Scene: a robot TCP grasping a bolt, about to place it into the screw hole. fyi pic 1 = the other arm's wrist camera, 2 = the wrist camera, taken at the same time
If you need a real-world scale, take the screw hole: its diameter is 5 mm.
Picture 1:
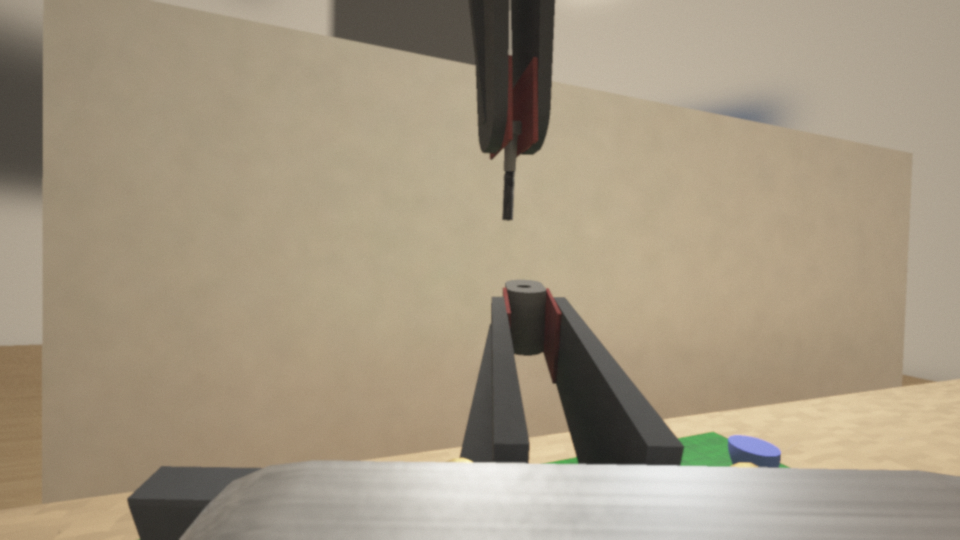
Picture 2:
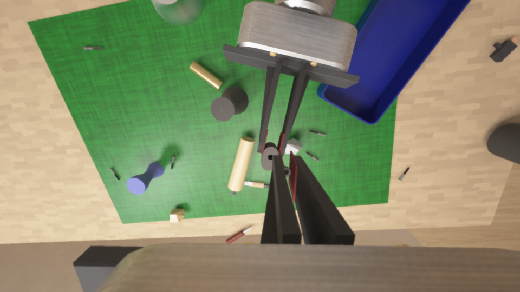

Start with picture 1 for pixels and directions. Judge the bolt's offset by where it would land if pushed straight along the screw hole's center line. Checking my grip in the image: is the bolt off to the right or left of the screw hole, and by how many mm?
Left, 6.0 mm
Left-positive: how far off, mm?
6.0 mm
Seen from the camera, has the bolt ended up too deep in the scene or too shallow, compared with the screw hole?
Too shallow
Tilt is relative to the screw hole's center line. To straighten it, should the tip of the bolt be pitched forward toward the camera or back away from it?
The tip should be pitched forward toward the camera.
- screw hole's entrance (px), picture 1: (523, 286)
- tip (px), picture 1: (507, 219)
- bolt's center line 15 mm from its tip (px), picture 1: (509, 172)
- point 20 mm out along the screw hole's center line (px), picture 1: (525, 227)
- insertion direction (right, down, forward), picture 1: [-0.01, 0.99, 0.16]
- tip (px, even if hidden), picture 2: (280, 164)
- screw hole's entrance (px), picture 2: (270, 157)
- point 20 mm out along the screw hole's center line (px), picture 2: (271, 164)
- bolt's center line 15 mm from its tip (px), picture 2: (282, 168)
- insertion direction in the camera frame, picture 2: [0.02, -0.21, 0.98]
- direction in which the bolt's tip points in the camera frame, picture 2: [-0.01, -0.05, 1.00]
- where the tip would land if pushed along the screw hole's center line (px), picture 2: (278, 156)
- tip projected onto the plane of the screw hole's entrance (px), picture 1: (506, 287)
